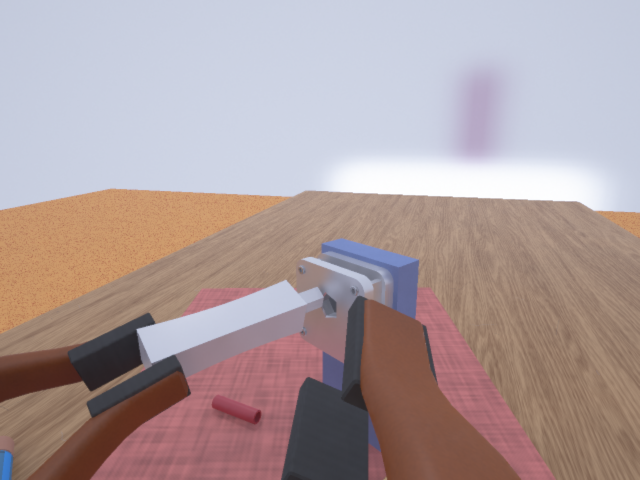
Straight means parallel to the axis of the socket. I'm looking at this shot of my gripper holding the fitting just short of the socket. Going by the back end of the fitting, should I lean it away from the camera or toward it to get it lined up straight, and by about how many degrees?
Toward the camera, 6.9°
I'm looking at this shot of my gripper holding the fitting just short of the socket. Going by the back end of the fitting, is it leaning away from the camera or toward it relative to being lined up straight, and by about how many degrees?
Away from the camera, 6.9°
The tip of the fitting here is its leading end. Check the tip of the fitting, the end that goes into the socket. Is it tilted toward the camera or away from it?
Toward the camera
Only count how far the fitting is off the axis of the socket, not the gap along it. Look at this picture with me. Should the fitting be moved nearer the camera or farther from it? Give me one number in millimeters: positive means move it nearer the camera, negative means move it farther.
+3.4 mm
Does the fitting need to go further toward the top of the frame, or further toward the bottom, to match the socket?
Further toward the bottom
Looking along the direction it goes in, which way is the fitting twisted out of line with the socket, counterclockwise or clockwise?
It's twisted 20.3° clockwise out of line.
